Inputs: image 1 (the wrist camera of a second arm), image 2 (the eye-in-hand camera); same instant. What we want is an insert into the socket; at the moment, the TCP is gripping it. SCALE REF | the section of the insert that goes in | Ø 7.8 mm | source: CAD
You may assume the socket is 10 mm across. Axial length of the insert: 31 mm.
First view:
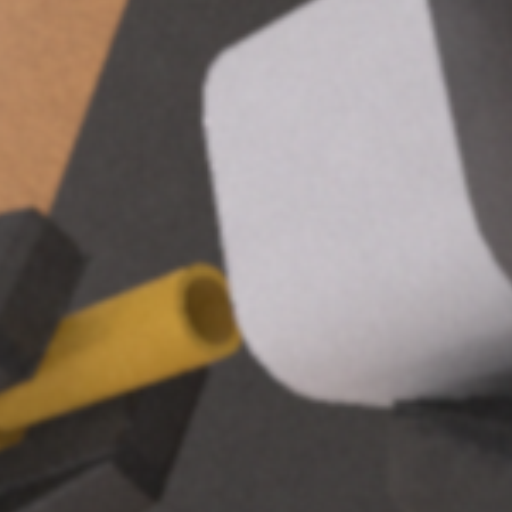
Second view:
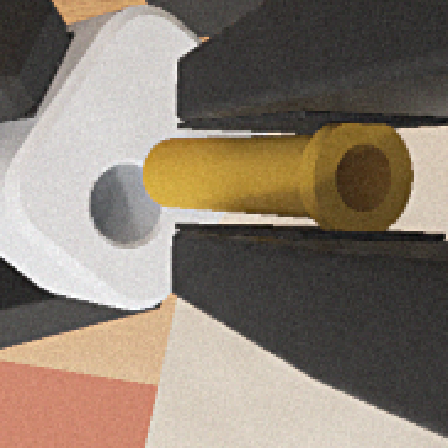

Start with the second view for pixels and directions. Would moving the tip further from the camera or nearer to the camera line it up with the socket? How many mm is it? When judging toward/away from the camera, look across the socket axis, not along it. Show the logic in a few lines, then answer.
The second view: tip at x=173, y=173, socket at x=128, y=203
The first view: tip at x=210, y=310, socket at x=307, y=212
Let g be the gap along the axis, d the offset away from the second view's camera, and s the offset downward in the second view
s ≈ -3.7 mm
In the second view it looks 4.7 mm out along the axis: 0.47 g + 0.88 d + 0.02 s = 4.7
In the first view it looks 10.4 mm out along the axis: 0.8 g - 0.51 d + 0.31 s = 10.4
Solving: g = 13.3 mm, d = -1.7 mm
Answer: 1.7 mm further

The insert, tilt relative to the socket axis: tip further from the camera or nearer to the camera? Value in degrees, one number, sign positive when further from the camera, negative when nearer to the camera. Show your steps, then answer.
If it were straight, the insert would be seen about 30° from end-on
It's seen about 32° from end-on
Its tail end leans 32 - 30 = 2° further from the camera, so its tip points nearer to the camera
Answer: -2
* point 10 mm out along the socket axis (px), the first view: x=214, y=253
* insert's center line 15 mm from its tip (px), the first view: x=91, y=355
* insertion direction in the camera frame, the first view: [0.59, -0.32, -0.74]
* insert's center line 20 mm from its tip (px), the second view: x=285, y=175
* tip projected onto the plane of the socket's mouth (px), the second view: x=116, y=173
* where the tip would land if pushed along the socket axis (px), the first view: x=333, y=259

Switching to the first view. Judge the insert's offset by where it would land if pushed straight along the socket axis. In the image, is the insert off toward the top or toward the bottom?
Bottom

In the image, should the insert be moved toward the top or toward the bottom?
Top

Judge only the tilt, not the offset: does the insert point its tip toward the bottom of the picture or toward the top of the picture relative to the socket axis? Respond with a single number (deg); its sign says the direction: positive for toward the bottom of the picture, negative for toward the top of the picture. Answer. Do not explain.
1
